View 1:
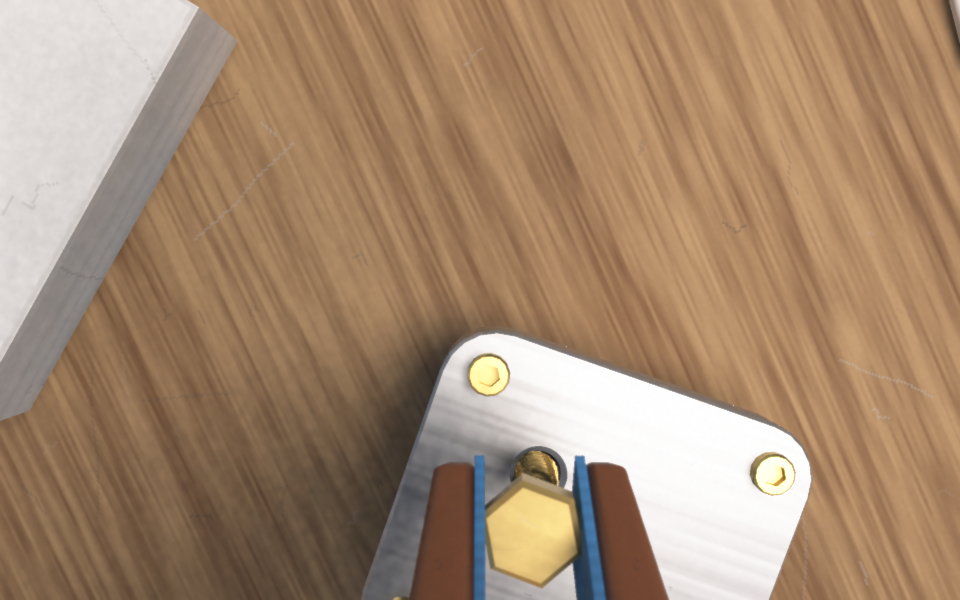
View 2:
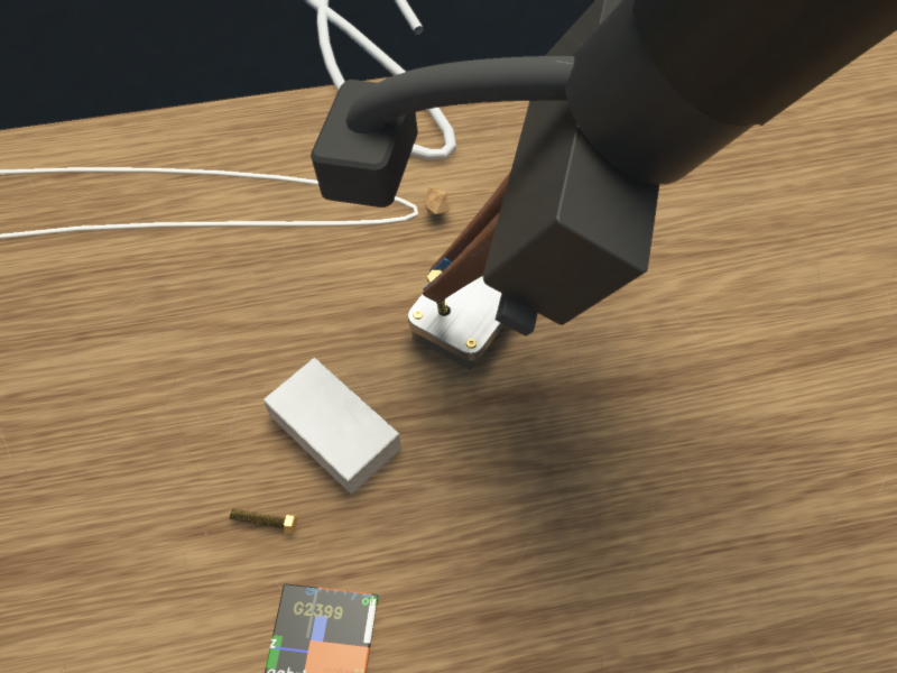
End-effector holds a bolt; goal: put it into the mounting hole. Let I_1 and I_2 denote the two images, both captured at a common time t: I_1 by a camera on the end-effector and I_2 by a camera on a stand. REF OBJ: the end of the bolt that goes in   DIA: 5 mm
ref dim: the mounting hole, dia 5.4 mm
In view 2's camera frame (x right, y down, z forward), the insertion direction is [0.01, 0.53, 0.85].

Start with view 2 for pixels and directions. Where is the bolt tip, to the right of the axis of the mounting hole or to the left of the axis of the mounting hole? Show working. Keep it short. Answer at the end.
Tip at (442, 308), mounting hole at (444, 310)
Gap along the axis ≈ 1.7 mm
Pushed straight in, it lands at (442, 310)
Its miss has a component of 1.7 px left
Scale that way ≈ 2.04 px/mm
Offset = 1.7 / 2.04 = 0.8 mm
=> Left
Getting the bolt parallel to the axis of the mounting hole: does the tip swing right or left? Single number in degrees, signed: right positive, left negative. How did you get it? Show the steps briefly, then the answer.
Tip at (442, 308)
20 mm back along its center line: (438, 287)
If it were straight, that would be at (442, 285)
The difference has a component of 4.1 px left
At about 2.13 px/mm, that's 4.1 / 2.13 = 1.9 mm
Its back end leans asin(1.9 / 20) = 5° that way, so its tip points right
=> -5
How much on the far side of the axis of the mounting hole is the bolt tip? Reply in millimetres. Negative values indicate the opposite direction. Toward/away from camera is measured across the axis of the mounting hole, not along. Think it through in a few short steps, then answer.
View 2: tip at (442, 308), mounting hole at (444, 310)
View 1: tip at (536, 472), mounting hole at (538, 474)
Let g be the gap along the axis, d the offset away from view 2's camera, and s the offset to the right in view 2
s ≈ -0.8 mm
In view 2 it looks 0.8 mm out along the axis: 0.55 g + 0.83 d = 0.8
In view 1 it looks -0.2 mm across the axis (right is positive): 1.0 d = -0.2
Solving: g = 1.8 mm, d = -0.2 mm
=> -0.2
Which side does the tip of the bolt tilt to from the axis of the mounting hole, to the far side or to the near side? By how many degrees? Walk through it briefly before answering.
If it were straight, the bolt would be seen about 34° from end-on
It's seen about 31° from end-on
Its back end leans 34 - 31 = 3° to the near side, so its tip points to the far side
=> Far side, 3°
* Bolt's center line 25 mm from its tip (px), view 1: (532, 523)
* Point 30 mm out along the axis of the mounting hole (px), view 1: (563, 568)
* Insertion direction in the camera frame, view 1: [0.00, -0.06, 1.00]
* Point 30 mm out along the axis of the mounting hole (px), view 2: (443, 274)
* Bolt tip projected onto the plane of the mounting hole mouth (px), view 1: (535, 468)
